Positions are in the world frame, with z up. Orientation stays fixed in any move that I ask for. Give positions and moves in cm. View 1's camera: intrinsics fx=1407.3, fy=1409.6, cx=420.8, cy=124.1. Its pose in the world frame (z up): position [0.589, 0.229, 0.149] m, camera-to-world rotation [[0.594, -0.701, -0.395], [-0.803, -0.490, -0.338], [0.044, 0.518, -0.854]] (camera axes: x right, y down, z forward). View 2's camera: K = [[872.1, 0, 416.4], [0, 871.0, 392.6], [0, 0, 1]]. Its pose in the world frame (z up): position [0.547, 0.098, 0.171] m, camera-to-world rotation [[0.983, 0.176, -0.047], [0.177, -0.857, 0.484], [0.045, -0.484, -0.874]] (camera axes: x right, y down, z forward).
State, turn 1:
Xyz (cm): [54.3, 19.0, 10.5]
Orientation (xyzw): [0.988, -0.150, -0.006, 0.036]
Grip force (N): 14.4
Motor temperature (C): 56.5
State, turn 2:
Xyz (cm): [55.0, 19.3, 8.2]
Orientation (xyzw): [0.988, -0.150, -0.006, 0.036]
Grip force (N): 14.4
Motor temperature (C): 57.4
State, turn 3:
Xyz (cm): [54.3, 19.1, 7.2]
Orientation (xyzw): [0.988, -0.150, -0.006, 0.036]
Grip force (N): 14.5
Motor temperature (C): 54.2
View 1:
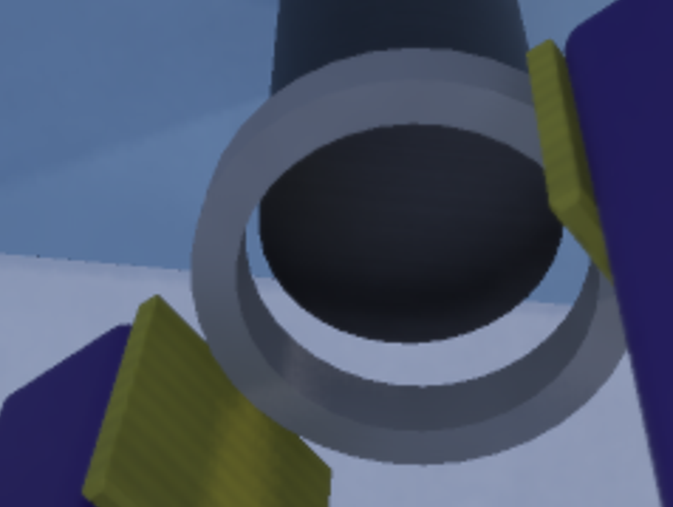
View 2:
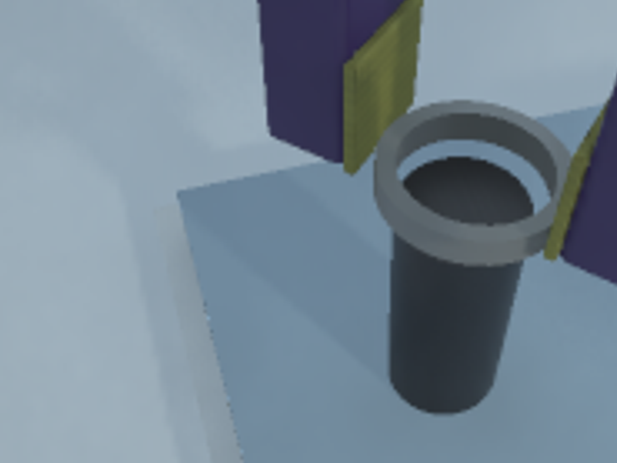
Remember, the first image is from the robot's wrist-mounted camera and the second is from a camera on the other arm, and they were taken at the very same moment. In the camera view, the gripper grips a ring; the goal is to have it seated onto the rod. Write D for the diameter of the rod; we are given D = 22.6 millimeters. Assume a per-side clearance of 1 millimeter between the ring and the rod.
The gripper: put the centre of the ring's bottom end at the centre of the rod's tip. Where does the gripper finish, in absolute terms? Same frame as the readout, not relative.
[54.2, 19.1, 6.8]
